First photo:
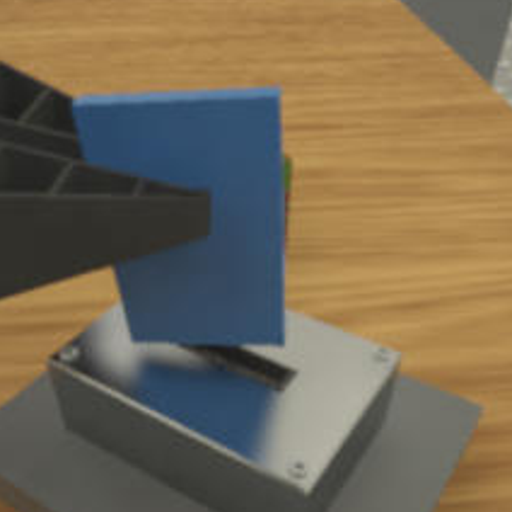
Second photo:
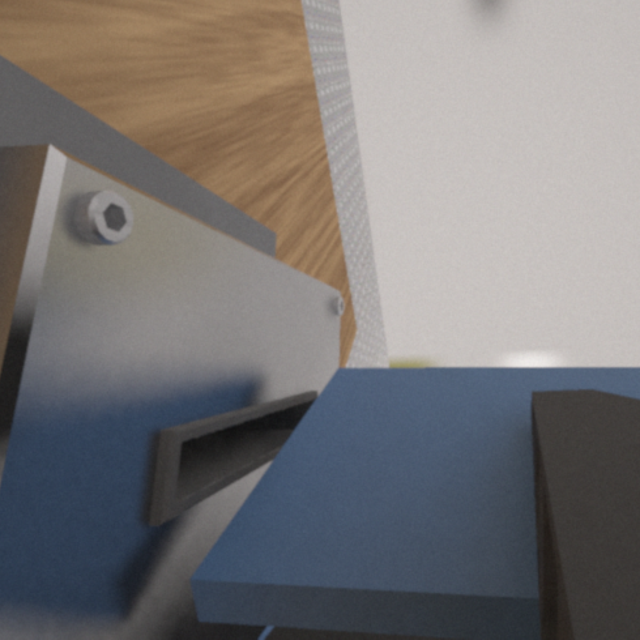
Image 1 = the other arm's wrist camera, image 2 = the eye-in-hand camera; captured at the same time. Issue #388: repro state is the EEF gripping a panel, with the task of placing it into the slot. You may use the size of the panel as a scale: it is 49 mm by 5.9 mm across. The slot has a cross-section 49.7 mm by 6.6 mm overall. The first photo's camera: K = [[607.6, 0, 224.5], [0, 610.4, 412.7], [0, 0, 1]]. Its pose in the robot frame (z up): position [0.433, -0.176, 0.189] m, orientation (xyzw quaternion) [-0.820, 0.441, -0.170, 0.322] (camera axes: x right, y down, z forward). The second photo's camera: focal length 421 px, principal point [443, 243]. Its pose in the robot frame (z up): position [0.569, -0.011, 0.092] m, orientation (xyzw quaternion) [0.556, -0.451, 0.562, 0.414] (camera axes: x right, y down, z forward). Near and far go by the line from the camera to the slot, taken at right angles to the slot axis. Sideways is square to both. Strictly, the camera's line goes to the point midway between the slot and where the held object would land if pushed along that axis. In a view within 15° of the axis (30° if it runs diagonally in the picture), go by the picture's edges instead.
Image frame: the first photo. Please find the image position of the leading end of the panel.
[208, 339]
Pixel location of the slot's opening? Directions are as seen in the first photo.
[218, 347]
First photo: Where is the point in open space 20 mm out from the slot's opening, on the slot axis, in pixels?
[218, 297]
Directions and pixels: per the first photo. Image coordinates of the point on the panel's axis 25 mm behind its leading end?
[198, 271]
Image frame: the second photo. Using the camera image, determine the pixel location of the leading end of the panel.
[290, 453]
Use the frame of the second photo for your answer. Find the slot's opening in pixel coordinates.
[269, 433]
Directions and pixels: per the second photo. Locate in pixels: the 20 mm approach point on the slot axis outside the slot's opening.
[381, 429]
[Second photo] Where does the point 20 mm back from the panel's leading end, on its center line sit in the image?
[405, 455]
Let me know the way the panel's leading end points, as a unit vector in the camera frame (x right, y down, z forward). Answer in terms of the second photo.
[-0.99, 0.03, 0.11]
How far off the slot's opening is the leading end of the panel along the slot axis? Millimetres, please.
4.7 mm
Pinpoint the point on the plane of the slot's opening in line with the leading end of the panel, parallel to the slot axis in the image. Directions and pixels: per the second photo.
[262, 454]
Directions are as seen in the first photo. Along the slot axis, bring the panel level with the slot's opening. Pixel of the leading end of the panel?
[208, 350]
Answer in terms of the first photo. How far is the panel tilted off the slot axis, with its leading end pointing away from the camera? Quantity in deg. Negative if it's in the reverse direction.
-1.1
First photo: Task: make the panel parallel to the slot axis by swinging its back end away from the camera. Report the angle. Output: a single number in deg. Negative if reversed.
-1.1
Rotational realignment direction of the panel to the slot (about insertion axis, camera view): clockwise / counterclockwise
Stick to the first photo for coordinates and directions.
clockwise
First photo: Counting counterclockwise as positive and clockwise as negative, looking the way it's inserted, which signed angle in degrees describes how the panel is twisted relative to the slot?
25.8°
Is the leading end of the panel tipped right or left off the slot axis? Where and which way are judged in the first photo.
Right
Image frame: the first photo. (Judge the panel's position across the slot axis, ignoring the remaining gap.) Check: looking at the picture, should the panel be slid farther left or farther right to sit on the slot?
Farther right
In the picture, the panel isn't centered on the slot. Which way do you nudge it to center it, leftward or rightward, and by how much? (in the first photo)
Rightward, 3.4 mm
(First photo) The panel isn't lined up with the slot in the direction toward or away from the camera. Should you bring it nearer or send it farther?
Farther
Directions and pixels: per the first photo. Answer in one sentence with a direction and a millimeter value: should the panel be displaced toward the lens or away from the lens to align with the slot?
It should be displaced 1.2 mm away from the lens.
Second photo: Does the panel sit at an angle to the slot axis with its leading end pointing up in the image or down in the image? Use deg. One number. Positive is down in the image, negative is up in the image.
-2.6
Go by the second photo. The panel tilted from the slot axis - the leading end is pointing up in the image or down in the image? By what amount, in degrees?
2.6 degrees up
